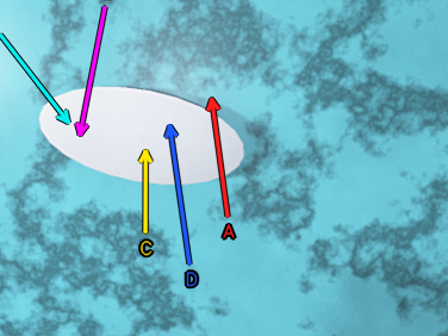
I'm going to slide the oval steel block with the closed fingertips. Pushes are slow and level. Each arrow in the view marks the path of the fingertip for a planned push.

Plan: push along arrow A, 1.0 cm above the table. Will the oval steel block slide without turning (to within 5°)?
No

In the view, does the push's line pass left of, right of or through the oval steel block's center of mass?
Right of it

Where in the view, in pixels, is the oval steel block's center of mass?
[144, 134]

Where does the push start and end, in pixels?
From [227, 215] to [211, 99]
